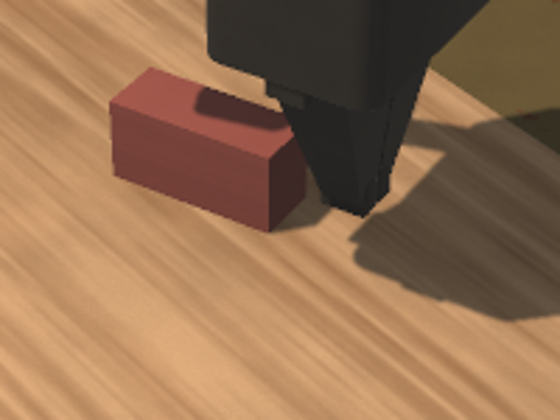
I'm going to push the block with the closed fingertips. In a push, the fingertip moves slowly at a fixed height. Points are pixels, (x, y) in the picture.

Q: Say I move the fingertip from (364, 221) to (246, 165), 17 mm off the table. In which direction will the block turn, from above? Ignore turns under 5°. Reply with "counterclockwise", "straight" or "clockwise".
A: straight
